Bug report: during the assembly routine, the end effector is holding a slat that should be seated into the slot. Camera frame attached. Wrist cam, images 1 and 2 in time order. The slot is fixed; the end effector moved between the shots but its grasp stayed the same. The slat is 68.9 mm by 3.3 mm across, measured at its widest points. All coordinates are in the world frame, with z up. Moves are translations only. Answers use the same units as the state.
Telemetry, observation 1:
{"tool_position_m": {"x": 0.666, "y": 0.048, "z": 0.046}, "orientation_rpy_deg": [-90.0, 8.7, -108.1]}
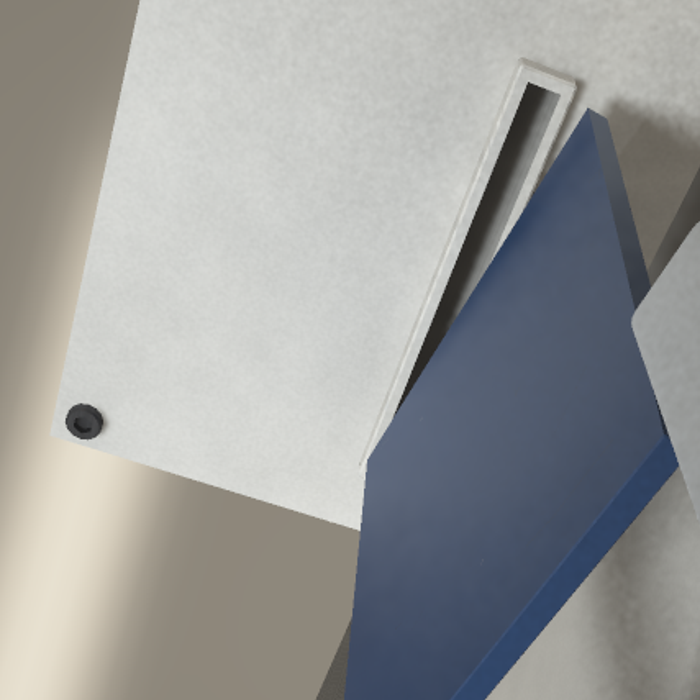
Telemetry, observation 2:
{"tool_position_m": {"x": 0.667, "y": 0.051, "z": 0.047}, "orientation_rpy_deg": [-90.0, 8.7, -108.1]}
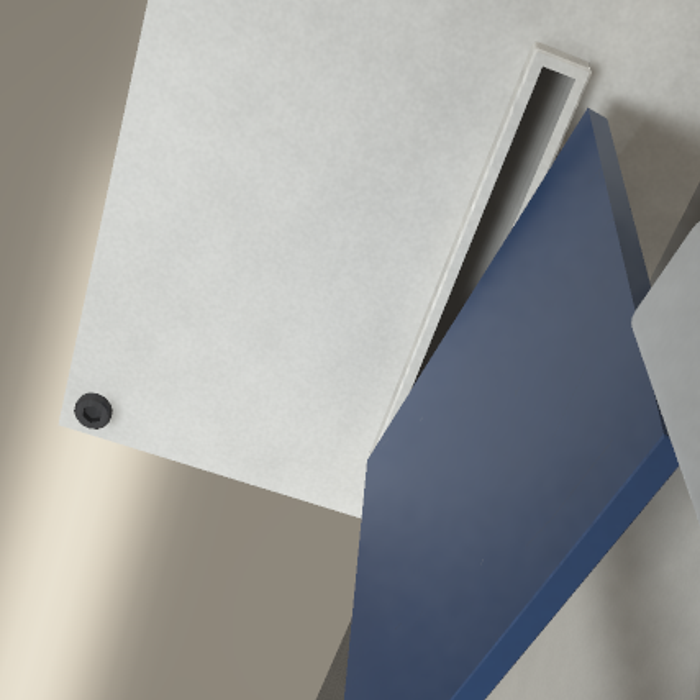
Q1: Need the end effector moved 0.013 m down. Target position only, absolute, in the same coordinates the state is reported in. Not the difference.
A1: {"x": 0.667, "y": 0.051, "z": 0.034}
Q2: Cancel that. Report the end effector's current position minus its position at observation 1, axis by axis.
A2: {"x": 0.001, "y": 0.003, "z": 0.001}
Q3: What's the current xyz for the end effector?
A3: {"x": 0.667, "y": 0.051, "z": 0.047}
